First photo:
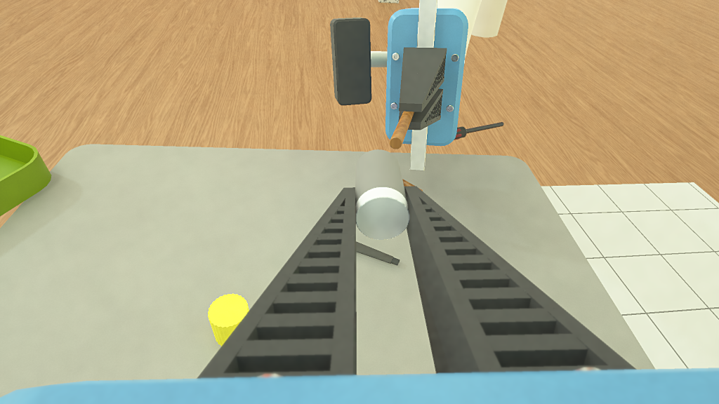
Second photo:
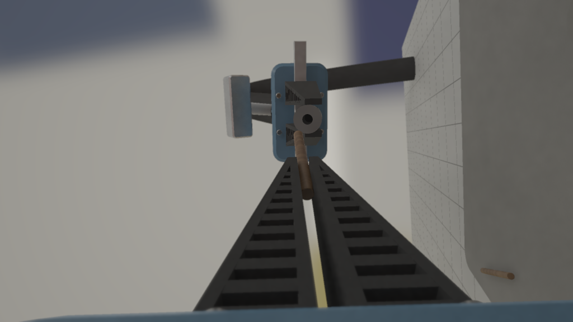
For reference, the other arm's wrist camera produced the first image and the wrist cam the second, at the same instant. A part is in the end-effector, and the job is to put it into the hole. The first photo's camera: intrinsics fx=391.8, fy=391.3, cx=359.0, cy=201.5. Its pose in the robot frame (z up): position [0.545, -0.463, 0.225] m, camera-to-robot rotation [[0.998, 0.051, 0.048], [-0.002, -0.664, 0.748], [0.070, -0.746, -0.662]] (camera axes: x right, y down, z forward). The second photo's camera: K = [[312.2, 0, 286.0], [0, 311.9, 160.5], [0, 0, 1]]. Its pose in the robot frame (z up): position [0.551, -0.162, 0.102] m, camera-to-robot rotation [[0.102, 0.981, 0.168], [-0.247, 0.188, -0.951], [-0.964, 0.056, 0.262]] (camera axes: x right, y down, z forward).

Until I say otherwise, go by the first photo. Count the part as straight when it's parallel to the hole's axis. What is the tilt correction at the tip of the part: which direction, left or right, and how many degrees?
Right, 12°
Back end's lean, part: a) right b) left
a
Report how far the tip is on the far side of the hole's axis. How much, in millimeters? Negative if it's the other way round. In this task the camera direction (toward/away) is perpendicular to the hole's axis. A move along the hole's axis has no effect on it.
-3.3
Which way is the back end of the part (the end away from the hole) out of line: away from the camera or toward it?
Away from the camera
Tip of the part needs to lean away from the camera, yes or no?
Yes
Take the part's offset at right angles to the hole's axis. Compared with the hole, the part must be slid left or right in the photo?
Left
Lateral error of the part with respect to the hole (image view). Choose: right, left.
Right
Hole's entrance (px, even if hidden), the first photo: [377, 169]
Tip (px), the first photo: [395, 143]
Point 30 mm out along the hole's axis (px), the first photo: [374, 136]
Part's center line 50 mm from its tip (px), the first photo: [408, 112]
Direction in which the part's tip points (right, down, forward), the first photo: [-0.21, 0.44, -0.87]
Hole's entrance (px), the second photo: [307, 119]
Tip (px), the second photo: [298, 134]
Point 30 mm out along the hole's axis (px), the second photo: [304, 122]
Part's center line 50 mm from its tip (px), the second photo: [303, 173]
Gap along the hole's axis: 13.2 mm
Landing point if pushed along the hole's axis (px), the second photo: [299, 132]
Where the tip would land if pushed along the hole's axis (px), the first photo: [398, 158]
